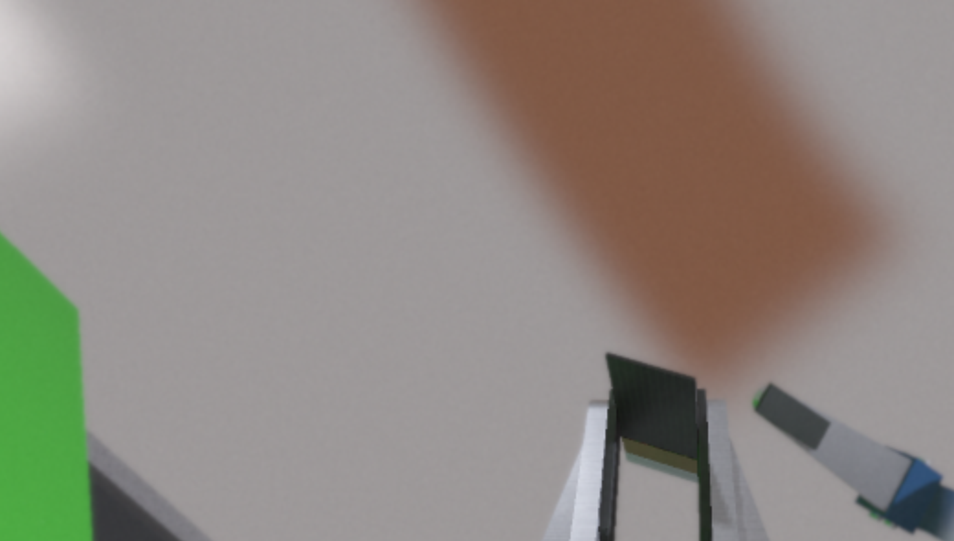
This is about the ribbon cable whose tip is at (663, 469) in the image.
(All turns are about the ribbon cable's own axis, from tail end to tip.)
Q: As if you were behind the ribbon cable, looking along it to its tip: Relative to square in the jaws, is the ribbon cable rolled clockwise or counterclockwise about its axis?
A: clockwise
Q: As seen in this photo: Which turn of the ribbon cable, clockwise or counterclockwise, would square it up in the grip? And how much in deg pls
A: counterclockwise, 20°
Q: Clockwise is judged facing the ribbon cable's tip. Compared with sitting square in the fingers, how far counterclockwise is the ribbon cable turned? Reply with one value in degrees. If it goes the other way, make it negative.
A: 20
